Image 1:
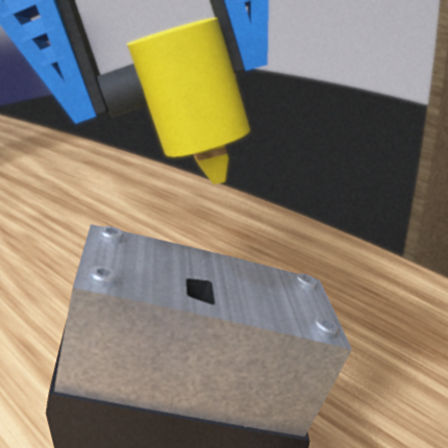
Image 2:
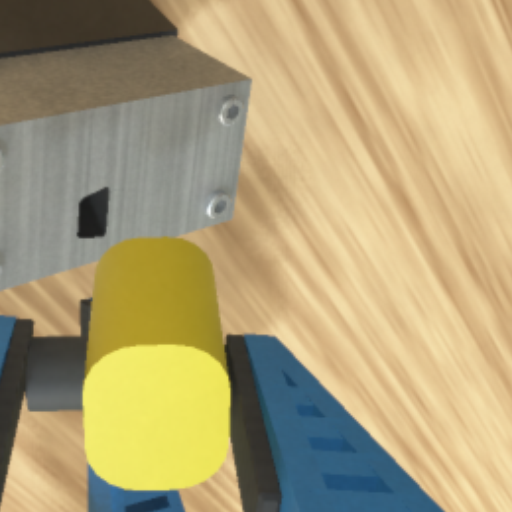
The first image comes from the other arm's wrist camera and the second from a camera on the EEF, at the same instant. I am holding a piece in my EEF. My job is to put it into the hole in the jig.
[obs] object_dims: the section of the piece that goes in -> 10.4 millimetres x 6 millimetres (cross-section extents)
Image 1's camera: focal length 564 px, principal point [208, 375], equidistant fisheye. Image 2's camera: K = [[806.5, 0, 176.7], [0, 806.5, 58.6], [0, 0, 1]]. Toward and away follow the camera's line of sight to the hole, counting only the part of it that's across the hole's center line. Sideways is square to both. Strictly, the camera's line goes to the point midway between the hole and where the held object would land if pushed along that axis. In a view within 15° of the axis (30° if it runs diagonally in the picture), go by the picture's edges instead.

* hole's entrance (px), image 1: [200, 289]
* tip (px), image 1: [217, 180]
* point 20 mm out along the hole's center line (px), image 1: [228, 207]
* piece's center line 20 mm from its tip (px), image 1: [190, 90]
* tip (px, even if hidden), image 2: [153, 262]
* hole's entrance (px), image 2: [93, 215]
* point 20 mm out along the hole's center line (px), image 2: [153, 273]
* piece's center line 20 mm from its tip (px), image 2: [155, 347]
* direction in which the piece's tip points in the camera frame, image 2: [-0.04, -0.33, 0.94]
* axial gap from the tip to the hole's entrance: 24 mm
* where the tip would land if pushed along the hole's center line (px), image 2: [81, 193]
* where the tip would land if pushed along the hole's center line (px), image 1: [186, 275]
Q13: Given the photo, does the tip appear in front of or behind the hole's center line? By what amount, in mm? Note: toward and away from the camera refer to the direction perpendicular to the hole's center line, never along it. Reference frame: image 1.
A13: 5 mm behind
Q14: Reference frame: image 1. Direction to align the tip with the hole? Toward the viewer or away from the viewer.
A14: toward
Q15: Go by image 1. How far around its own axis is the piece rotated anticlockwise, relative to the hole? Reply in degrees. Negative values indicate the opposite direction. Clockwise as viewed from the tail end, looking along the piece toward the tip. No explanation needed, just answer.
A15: +5
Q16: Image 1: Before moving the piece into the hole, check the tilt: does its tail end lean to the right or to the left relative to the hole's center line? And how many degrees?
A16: 33° left
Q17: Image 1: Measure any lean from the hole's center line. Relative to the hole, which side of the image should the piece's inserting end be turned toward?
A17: Left
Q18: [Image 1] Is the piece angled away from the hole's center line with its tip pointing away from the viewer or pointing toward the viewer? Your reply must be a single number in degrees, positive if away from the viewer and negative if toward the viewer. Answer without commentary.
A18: +6
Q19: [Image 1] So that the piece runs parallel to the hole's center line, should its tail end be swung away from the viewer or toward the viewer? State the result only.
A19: away
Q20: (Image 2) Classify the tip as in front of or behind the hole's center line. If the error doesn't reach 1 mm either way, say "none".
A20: in front
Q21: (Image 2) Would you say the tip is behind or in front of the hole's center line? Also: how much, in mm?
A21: 6 mm in front
